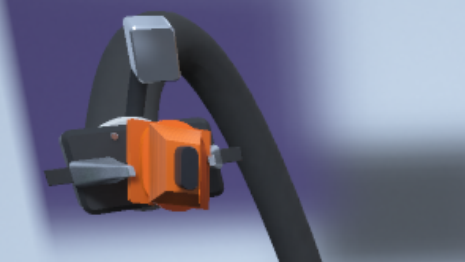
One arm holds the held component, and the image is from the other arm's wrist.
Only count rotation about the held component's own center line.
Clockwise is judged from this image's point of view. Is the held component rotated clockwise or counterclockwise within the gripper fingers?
Clockwise
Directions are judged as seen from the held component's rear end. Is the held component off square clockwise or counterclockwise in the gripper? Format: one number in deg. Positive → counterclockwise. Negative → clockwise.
+15
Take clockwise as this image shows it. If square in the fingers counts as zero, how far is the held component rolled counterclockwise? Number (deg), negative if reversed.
-15
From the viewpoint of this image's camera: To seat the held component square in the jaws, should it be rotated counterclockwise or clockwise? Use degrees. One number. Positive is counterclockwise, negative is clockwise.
+15
